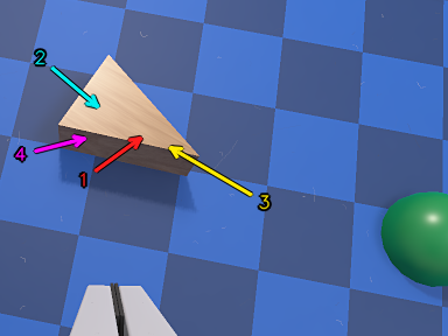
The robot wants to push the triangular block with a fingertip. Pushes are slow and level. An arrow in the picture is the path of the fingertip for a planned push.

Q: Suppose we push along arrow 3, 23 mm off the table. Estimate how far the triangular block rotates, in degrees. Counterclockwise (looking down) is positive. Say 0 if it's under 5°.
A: 0
